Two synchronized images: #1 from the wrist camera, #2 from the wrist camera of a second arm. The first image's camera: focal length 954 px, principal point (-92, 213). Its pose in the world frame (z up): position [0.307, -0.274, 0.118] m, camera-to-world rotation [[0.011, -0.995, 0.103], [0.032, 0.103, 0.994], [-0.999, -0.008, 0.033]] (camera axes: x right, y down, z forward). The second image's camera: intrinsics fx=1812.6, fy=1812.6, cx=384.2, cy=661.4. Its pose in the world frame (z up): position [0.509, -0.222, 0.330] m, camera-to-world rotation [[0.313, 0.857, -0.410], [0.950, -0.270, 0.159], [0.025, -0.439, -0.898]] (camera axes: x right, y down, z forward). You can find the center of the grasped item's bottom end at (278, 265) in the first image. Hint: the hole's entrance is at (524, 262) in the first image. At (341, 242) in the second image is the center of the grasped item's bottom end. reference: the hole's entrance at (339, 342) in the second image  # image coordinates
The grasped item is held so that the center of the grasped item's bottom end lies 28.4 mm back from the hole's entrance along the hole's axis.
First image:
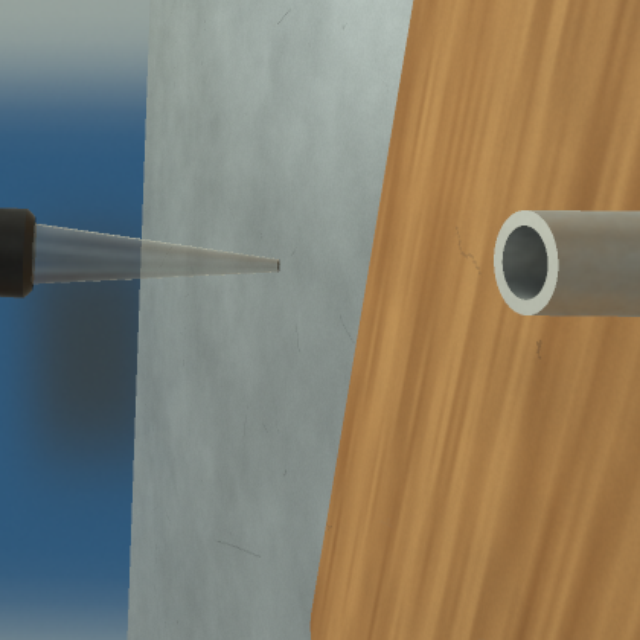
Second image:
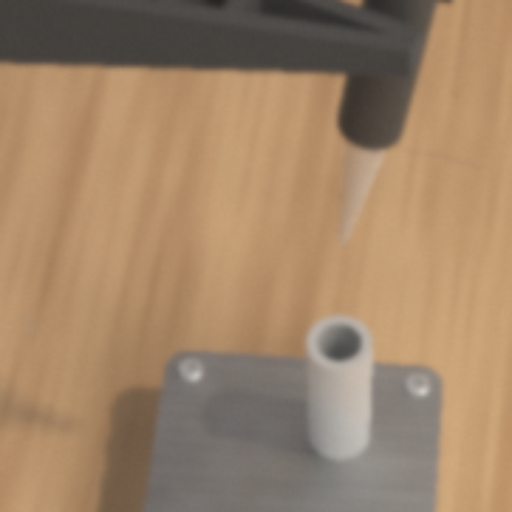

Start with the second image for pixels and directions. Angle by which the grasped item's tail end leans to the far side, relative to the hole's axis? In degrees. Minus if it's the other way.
0
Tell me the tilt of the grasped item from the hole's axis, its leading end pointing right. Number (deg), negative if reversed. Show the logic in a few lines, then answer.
Leading end at (341, 242)
50 mm back along its center line: (392, 31)
If it were straight, that would be at (343, 27)
The difference has a component of 49.4 px right
At about 6.65 px/mm, that's 49.4 / 6.65 = 7.4 mm
Its tail end leans asin(7.4 / 50) = 9° that way, so its leading end points left
Answer: -9
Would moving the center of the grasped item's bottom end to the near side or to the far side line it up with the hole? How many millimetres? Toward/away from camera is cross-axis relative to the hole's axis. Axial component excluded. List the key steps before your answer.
The second image: leading end at (341, 242), hole at (339, 342)
The first image: leading end at (278, 265), hole at (524, 262)
Let g be the gap along the axis, d the offset away from the second image's camera, and s the offset to the right in the second image
s ≈ 0.3 mm
In the second image it looks 17.3 mm out along the axis: 0.59 g + 0.81 d = 17.3
In the first image it looks 24.6 mm out along the axis: 0.86 g + 0.13 d + 0.5 s = 24.6
Solving: g = 28.3 mm, d = 0.7 mm
Answer: Near side, 0.7 mm
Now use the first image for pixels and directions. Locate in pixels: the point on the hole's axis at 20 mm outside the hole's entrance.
(351, 261)
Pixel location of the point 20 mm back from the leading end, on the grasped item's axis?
(107, 257)
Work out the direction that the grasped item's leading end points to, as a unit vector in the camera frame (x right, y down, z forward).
[0.98, 0.04, -0.18]
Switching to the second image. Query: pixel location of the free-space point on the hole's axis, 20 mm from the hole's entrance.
(339, 275)
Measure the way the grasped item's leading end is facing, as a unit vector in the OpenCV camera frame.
[-0.17, 0.43, 0.89]
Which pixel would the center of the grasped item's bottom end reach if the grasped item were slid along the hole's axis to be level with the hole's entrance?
(341, 339)
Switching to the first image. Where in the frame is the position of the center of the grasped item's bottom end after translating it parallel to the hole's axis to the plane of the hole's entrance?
(522, 267)
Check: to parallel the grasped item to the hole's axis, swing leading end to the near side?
No
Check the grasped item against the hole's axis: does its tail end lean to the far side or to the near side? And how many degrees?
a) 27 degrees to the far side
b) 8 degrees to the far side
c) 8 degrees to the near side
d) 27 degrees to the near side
b
